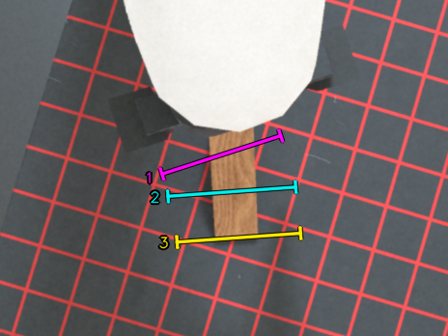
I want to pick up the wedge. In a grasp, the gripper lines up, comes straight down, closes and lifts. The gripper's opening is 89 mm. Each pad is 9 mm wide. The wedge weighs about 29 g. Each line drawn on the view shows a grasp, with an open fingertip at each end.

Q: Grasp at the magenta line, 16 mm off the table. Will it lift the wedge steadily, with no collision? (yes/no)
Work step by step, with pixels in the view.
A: Open fingertips: (161, 174) and (280, 135)
Way in: clear.
The fingers overlap it by 18 mm from their tips.
Width at the pads: 32 mm
Once gripped, the pads press on it about 10° from head-on.
Weight: about 29 g
Center of mass: (233, 167), 12 mm horizontally from the middle of where it's gripped
The pads can hold that.
Answer: yes
